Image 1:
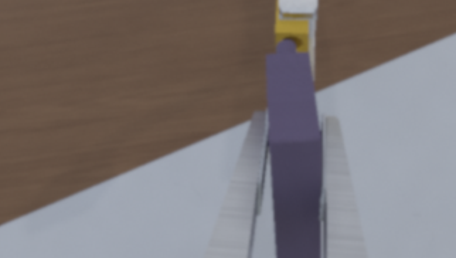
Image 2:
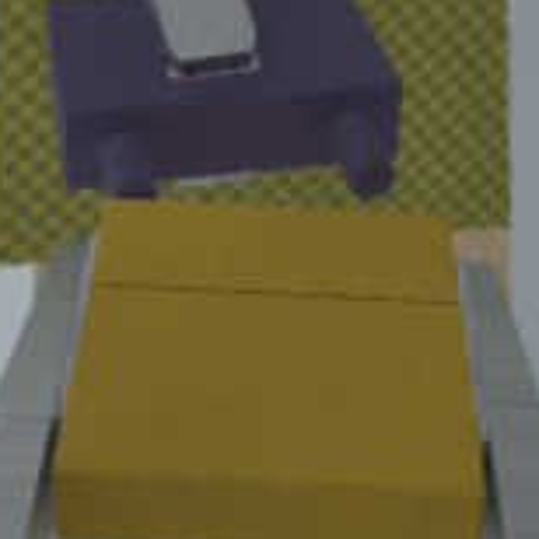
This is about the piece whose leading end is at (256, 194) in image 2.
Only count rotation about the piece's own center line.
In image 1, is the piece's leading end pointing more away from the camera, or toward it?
away
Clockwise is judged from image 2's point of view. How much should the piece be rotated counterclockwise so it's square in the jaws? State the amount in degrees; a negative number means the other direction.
4
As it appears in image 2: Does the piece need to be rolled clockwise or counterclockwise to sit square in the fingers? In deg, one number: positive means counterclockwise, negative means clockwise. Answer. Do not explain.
4
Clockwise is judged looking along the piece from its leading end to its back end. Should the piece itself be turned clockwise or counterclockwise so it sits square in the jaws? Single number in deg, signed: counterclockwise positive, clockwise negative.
4
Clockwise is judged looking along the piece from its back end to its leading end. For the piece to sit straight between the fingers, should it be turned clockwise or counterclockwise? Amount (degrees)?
clockwise, 4°
